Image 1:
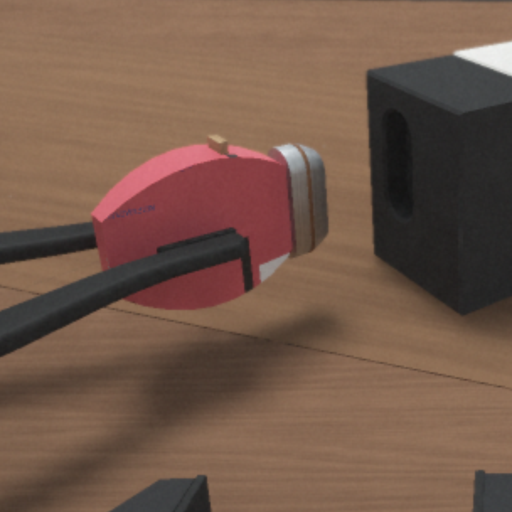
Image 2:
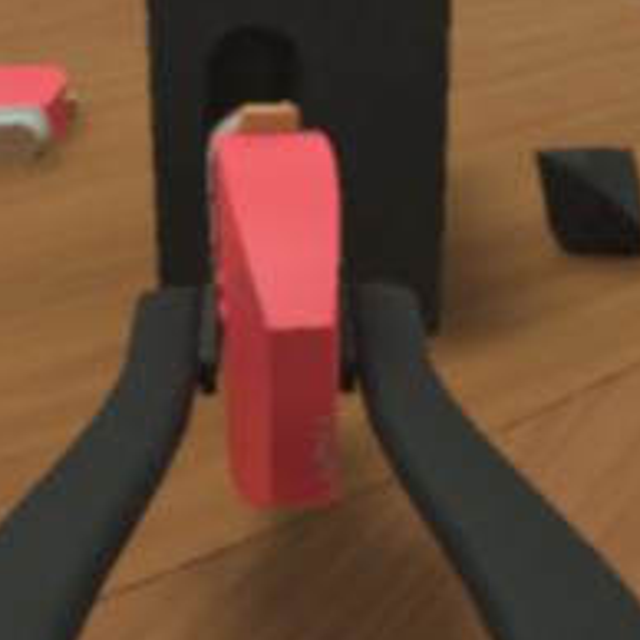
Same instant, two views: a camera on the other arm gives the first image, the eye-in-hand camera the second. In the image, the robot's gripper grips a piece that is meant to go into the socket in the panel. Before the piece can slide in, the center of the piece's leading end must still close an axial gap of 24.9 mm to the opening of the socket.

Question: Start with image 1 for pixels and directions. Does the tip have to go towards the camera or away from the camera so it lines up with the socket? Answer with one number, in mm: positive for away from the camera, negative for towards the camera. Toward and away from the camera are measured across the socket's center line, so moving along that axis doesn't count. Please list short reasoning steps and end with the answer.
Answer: Image 1: tip at [316, 194], socket at [397, 167]
Image 2: tip at [253, 209], socket at [254, 135]
Let g be the gap along the axis, d the offset away from image 1's camera, and s the offset downward in image 1
s ≈ 1.5 mm
In image 1 it looks 22.3 mm out along the axis: 0.86 g + 0.5 d = 22.3
In image 2 it looks -0.8 mm across the axis (right is positive): -0.91 d + 0.4 s = -0.8
Solving: g = 25.0 mm, d = 1.5 mm
Answer: -1.5
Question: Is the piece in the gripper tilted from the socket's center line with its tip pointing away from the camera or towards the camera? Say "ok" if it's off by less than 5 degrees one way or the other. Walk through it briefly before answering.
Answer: If it were straight, the piece would be seen about 65° from end-on
It's seen about 62° from end-on
Its rear end leans 65 - 62 = 3° towards the camera, so its tip points away from the camera
Answer: ok
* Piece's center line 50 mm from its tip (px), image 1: [127, 248]
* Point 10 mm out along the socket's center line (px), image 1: [366, 175]
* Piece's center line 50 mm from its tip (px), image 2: [294, 389]
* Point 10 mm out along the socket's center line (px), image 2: [255, 157]
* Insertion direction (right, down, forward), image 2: [-0.02, -0.32, 0.95]
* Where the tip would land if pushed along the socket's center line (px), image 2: [250, 148]
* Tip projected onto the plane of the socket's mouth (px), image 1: [396, 173]
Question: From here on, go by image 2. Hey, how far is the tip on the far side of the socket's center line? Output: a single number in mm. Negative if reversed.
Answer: 2.0
